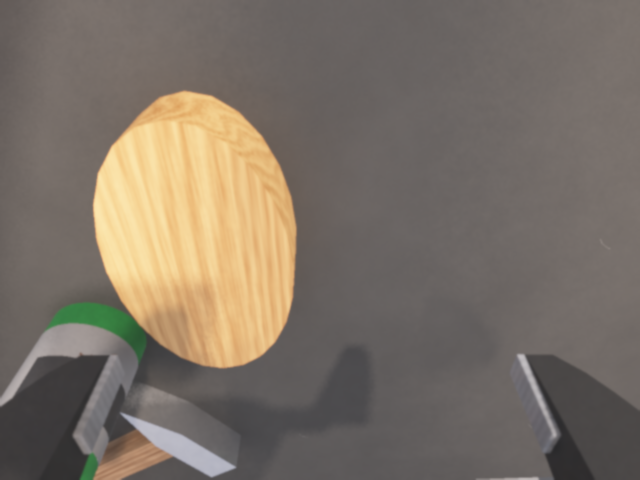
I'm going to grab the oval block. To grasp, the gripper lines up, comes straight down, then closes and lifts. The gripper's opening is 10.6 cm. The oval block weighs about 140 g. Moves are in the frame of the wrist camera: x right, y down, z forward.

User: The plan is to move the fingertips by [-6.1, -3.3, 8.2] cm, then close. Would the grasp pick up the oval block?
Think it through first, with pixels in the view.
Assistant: Open fingertips: [67, 240] and [300, 240]
Their height above the table: 0.8 cm
Way in: clear.
The fingers overlap it by 2.1 cm from their tips.
Width at the pads: 7.7 cm
Once gripped, the pads press on it head-on.
Weight: about 140 g
Center of mass: [206, 248], 0.1 cm horizontally from the middle of where it's gripped
The pads can hold that.
Answer: Yes.

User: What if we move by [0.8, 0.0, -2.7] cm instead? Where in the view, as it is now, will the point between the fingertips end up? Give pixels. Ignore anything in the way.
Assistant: [355, 398]

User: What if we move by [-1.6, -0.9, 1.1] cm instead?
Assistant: [262, 323]

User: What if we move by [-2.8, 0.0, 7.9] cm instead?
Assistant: [256, 314]

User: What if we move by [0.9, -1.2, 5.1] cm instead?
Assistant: [341, 294]
